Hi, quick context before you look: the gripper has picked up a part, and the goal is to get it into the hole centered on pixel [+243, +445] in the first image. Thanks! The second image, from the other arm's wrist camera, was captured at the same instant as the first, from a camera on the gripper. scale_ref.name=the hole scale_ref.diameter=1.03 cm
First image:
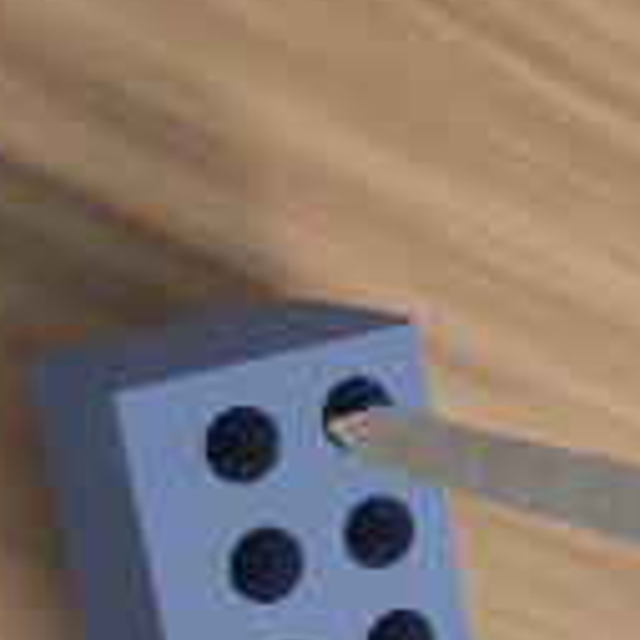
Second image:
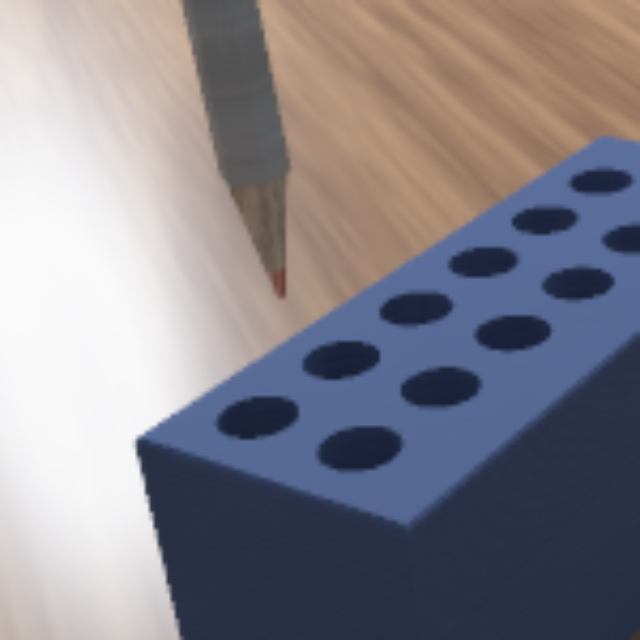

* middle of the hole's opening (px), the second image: x=360, y=448
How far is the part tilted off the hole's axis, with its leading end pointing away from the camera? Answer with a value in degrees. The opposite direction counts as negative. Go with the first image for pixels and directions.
-2
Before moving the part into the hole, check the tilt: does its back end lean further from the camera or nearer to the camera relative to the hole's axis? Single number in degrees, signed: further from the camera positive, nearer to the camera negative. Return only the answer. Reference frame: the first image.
+2
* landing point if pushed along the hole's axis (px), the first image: x=267, y=404
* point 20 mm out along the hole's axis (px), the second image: x=336, y=298
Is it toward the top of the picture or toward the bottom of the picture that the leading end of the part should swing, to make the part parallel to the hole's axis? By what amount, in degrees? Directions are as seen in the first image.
2° up
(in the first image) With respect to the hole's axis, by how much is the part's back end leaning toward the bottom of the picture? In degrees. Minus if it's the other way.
-2
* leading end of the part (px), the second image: x=281, y=296
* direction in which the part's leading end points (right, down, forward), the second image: [0.09, 0.86, 0.50]
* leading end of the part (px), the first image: x=327, y=424
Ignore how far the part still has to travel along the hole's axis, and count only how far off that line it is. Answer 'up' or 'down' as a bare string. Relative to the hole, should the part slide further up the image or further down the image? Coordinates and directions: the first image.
down
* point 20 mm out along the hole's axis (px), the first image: x=298, y=466
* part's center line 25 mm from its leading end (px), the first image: x=420, y=448
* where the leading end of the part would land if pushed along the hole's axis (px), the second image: x=309, y=457
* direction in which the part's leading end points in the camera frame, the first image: [-0.52, -0.10, 0.85]
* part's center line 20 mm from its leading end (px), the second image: x=245, y=126
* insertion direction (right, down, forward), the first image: [-0.49, -0.12, 0.87]
